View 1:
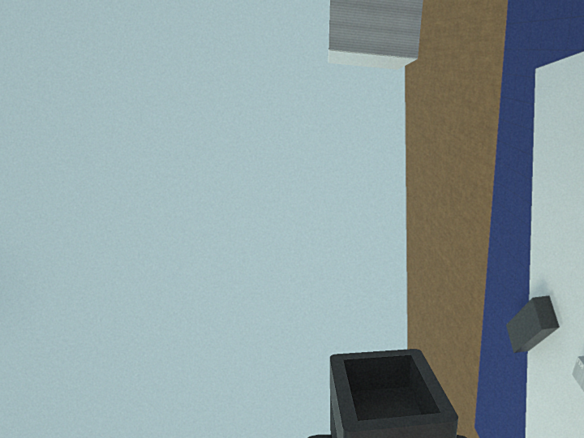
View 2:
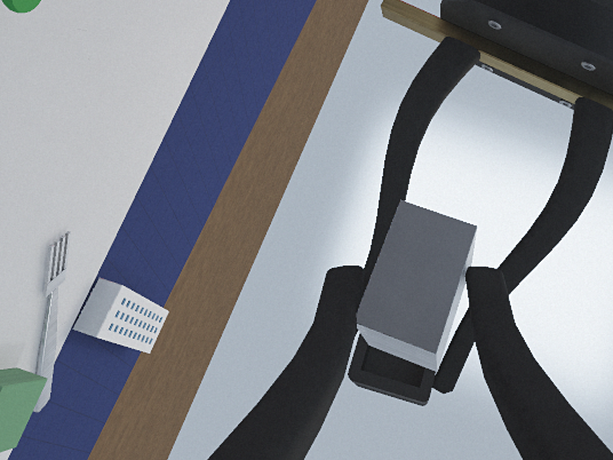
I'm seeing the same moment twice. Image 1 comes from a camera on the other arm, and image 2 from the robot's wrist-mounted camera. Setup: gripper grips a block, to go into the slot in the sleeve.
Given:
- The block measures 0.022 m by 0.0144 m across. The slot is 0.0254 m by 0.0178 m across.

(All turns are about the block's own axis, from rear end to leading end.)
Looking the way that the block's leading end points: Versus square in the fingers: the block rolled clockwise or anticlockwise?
clockwise
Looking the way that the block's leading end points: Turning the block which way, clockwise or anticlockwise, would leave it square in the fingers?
anticlockwise
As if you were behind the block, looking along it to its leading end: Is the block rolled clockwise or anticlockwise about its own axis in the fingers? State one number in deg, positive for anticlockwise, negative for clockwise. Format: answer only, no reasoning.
-20
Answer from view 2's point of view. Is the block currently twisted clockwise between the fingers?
yes
